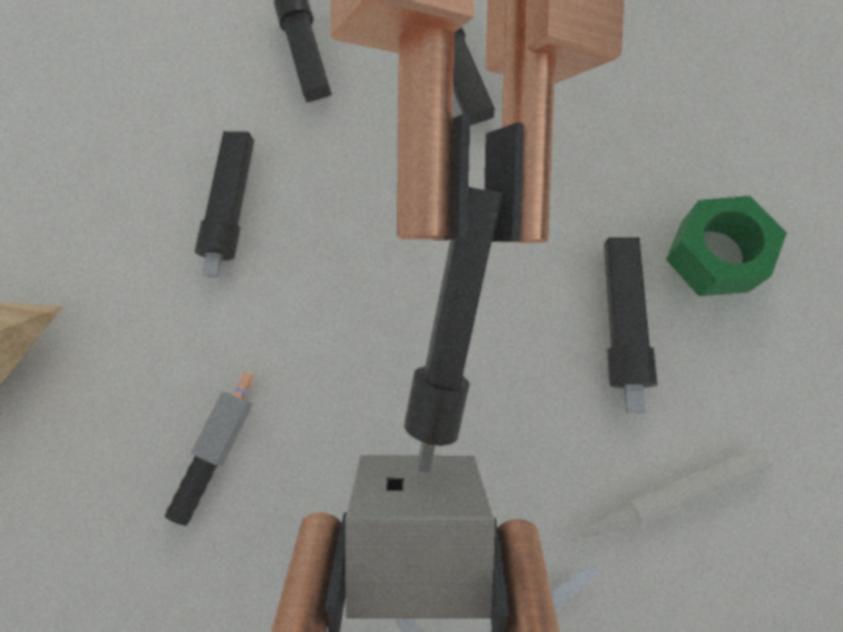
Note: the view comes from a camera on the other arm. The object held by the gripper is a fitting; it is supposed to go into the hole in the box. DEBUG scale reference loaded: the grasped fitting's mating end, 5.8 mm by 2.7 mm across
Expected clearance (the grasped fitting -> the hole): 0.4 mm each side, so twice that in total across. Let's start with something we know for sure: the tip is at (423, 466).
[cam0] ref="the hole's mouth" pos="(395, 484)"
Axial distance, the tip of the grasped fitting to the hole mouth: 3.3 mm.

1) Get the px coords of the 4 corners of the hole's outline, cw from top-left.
(388, 478), (402, 478), (402, 490), (387, 490)

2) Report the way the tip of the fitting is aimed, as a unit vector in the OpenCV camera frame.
[-0.19, 0.96, 0.21]

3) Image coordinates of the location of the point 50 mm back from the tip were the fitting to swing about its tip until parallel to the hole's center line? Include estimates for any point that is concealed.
(427, 255)

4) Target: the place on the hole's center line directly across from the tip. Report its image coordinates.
(395, 470)

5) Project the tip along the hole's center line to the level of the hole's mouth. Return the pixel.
(423, 479)

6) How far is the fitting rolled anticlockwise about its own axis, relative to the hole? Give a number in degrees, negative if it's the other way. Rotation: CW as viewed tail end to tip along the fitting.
1

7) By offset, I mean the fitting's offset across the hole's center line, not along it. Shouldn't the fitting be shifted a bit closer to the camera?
Yes

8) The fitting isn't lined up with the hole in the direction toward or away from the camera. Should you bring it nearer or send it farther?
Nearer

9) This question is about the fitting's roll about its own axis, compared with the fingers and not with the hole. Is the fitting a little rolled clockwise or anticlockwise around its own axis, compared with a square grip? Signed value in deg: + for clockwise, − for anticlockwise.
25

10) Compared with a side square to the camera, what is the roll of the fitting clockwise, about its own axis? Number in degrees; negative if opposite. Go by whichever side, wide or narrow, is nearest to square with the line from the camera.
-8

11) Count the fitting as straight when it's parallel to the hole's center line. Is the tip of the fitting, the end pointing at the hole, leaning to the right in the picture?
No

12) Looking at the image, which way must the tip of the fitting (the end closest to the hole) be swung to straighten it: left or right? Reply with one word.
right

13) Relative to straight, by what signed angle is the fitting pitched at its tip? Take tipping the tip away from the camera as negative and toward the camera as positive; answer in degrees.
-4°

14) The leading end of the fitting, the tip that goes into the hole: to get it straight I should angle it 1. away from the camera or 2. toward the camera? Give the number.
2

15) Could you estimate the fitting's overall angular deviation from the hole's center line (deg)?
11°
